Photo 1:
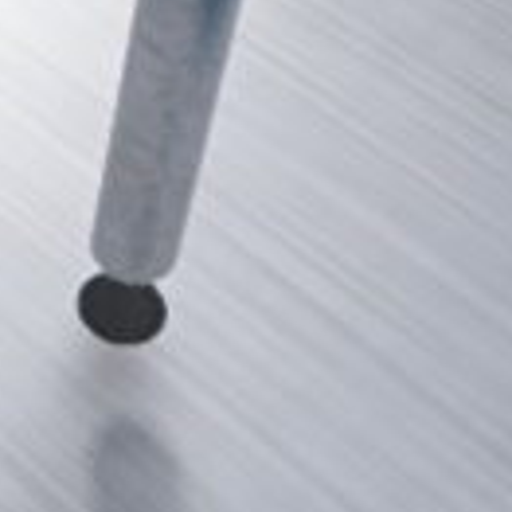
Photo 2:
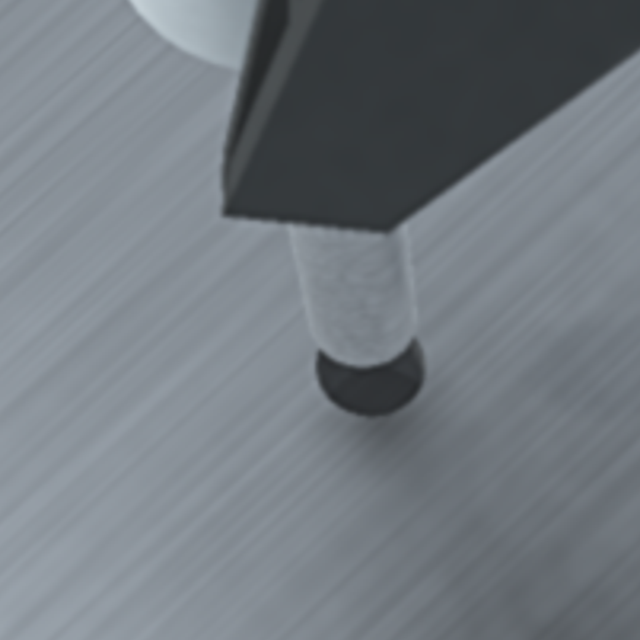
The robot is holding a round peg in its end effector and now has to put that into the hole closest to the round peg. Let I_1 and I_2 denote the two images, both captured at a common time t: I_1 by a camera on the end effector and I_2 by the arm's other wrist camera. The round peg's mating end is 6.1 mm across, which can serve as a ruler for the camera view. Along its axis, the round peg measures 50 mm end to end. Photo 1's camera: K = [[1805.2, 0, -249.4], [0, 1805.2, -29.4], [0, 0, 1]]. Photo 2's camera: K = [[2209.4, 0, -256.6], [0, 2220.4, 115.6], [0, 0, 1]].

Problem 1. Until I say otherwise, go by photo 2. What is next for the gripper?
It's lined up and straight, so slide it straight in.
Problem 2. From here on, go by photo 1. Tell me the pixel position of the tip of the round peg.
(133, 250)
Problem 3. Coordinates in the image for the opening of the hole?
(121, 307)
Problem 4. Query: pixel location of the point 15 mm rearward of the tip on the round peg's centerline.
(163, 112)
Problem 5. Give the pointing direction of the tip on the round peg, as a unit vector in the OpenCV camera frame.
[0.02, 0.70, 0.72]
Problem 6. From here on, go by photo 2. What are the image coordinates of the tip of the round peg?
(363, 319)
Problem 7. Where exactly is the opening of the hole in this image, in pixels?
(370, 366)
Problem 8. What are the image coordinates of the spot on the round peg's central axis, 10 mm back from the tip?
(350, 244)
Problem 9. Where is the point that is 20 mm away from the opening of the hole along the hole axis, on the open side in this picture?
(344, 218)
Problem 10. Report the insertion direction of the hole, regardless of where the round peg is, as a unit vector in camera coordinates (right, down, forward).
[0.30, 0.49, 0.82]
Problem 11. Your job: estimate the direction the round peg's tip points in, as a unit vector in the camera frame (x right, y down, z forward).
[0.30, 0.48, 0.82]
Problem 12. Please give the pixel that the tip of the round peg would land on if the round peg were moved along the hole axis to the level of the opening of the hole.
(371, 368)
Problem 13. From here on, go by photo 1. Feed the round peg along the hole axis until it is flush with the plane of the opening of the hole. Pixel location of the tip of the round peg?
(120, 308)
